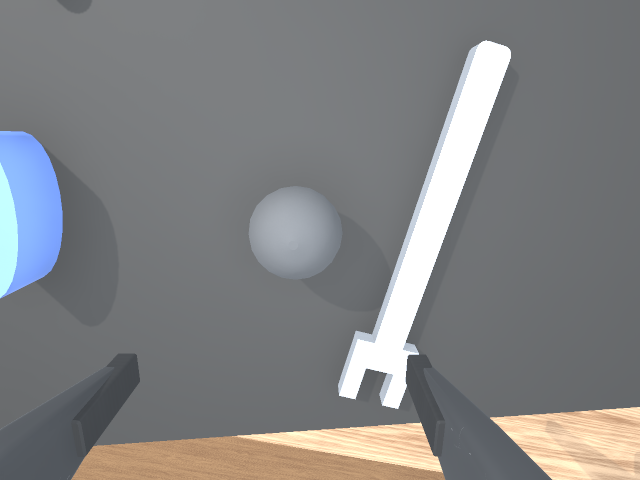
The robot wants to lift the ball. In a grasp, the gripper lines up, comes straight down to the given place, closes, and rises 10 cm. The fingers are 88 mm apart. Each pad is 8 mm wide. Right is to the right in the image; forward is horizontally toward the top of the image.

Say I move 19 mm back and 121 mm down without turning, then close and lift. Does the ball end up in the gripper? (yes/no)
no

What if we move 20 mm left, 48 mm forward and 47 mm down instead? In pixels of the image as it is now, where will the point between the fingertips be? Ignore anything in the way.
[233, 201]

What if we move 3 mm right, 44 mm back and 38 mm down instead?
[291, 402]

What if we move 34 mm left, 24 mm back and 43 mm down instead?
[210, 358]

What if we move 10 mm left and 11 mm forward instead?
[241, 338]
